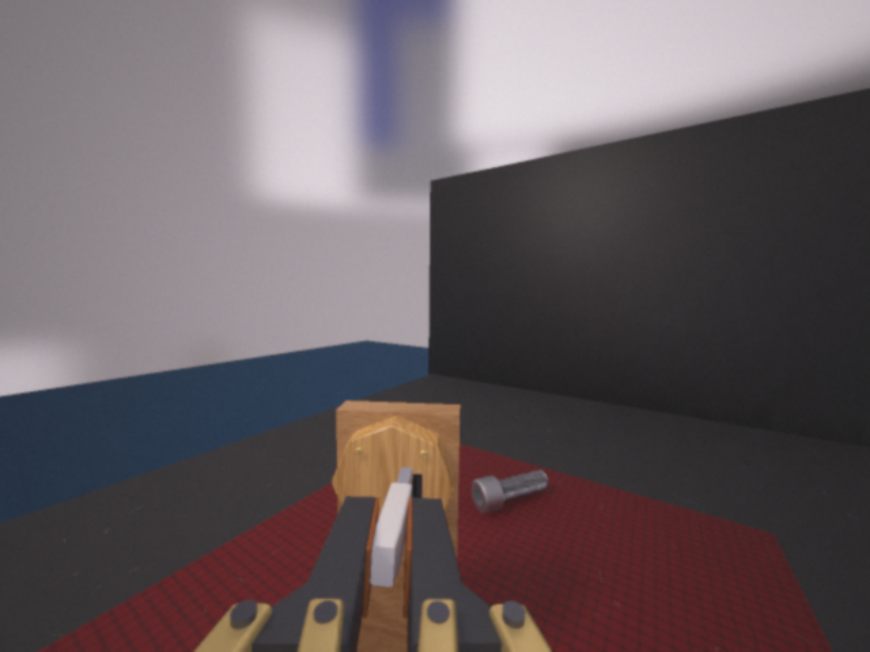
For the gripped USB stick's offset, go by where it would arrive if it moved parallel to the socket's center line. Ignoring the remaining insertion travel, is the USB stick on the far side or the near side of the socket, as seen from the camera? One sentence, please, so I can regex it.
It is on the near side.
